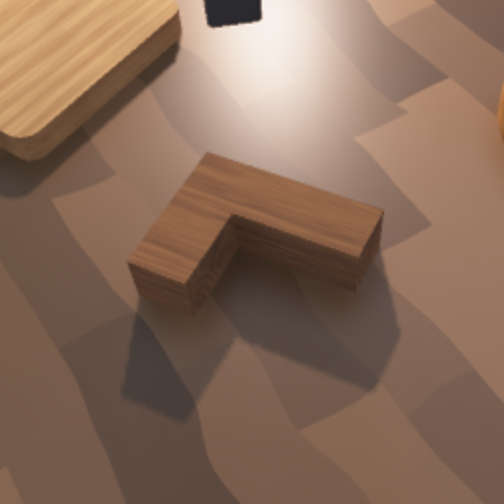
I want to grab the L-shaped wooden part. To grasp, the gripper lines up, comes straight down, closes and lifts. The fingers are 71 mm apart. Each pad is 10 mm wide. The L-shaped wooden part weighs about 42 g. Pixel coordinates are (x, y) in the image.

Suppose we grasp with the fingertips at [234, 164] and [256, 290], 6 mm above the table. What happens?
It's held firmly, and lifts cleanly.
